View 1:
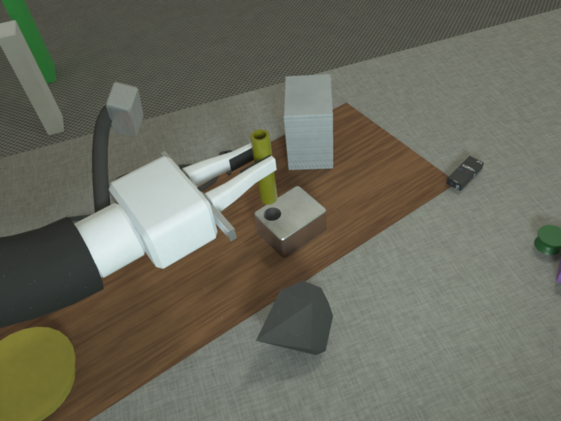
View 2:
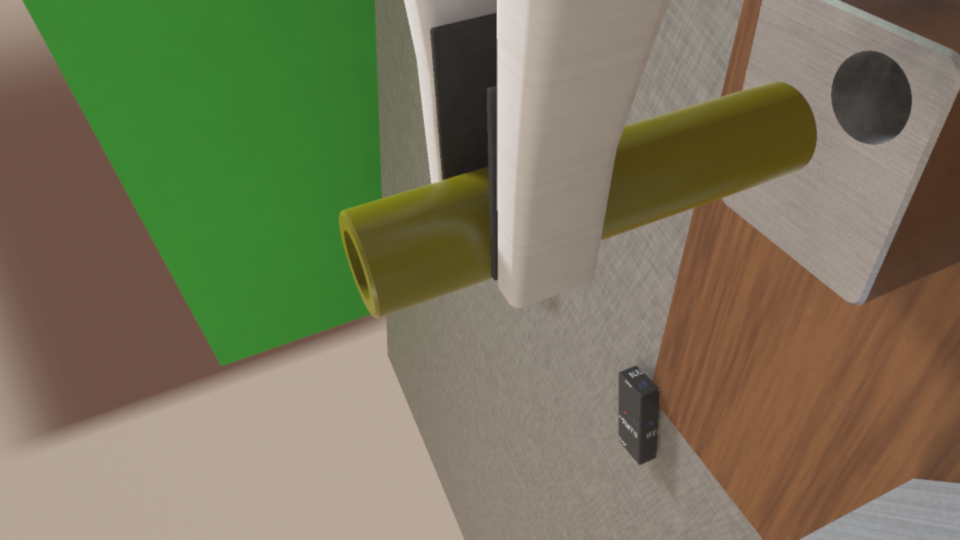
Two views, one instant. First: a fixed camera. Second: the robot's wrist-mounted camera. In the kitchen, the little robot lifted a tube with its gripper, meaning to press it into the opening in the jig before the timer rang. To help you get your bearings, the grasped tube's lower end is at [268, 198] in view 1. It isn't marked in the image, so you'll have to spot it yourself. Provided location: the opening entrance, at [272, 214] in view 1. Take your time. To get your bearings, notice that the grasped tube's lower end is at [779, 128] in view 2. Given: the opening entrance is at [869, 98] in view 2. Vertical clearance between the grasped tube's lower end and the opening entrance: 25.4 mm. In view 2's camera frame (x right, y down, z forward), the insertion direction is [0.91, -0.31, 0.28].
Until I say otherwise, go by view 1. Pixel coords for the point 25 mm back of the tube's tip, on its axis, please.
[266, 182]

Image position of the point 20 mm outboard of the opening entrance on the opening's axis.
[270, 201]

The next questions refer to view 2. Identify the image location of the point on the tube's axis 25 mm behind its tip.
[675, 162]

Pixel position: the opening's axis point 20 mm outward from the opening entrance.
[795, 122]

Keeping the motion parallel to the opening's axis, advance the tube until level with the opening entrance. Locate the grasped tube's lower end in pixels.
[875, 97]

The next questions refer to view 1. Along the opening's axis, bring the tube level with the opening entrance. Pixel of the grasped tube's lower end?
[271, 213]

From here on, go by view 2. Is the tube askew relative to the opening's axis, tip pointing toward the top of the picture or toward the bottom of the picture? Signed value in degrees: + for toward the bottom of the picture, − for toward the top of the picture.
0

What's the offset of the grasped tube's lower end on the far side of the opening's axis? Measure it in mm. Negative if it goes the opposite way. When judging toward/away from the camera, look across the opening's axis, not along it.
-1.6

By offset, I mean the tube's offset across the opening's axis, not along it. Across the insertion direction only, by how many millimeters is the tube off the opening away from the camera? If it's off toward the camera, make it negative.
-1.6 mm

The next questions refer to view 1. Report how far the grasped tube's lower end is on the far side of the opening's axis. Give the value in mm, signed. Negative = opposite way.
+0.7
